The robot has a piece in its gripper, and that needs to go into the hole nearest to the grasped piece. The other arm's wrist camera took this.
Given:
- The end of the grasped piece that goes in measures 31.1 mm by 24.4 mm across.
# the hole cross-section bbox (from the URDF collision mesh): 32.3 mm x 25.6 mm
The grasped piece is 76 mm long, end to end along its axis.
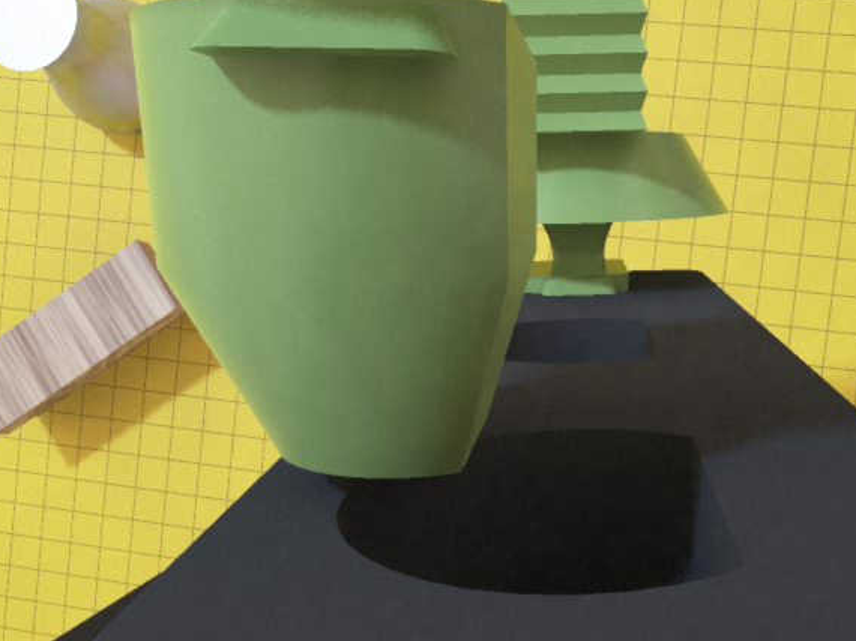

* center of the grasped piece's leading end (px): (406, 441)
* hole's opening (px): (576, 492)
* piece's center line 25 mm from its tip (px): (391, 80)
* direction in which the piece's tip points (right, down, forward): [-0.01, 0.96, 0.27]
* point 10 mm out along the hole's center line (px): (572, 349)
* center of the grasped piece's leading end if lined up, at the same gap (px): (575, 459)
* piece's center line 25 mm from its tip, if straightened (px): (376, 79)
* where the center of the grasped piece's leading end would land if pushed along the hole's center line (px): (408, 472)

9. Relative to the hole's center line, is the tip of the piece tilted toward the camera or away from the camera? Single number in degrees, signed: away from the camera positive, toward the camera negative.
-1

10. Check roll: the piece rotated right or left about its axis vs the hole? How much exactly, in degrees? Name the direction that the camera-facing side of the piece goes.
left, 1 deg

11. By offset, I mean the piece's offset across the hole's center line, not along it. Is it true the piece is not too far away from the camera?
No

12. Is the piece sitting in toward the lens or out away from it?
out

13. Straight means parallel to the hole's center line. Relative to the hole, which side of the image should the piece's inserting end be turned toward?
Right

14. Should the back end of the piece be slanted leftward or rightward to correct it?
It should be slanted leftward.
